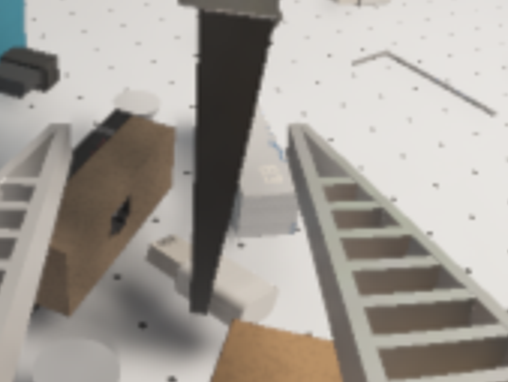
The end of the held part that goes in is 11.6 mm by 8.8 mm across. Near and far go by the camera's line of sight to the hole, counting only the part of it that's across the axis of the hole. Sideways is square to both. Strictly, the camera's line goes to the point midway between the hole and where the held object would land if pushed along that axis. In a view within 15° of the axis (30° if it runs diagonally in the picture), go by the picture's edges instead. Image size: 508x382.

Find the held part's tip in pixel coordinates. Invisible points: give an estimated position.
(159,246)

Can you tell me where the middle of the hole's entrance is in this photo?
(120,215)

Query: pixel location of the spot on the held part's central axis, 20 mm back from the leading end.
(206,277)

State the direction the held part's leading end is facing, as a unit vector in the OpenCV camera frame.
[-0.71, -0.31, 0.63]

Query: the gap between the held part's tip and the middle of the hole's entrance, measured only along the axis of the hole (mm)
14.0

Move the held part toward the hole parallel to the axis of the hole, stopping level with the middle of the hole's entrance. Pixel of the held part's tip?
(120,233)

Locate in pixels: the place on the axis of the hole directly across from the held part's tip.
(160,229)

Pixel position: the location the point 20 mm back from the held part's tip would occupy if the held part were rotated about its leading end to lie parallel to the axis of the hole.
(217,266)

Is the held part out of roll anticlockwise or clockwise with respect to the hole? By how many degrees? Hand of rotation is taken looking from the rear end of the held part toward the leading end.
Unclear from this view: somewhere between 43 degrees clockwise and 4 degrees clockwise. A closer look or another angle would help.

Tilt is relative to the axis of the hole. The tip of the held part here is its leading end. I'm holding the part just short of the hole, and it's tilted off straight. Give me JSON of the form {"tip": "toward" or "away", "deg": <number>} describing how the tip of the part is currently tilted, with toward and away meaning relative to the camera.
{"tip": "away", "deg": 15}

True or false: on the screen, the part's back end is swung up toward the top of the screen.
False

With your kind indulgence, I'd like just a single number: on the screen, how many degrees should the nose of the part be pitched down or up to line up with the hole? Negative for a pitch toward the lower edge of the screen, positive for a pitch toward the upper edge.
-12°

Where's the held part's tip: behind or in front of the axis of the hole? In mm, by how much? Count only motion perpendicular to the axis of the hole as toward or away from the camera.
Can't tell exactly from this view: probably between 1.0 mm in front and 11.0 mm behind. A closer look or another angle would help.
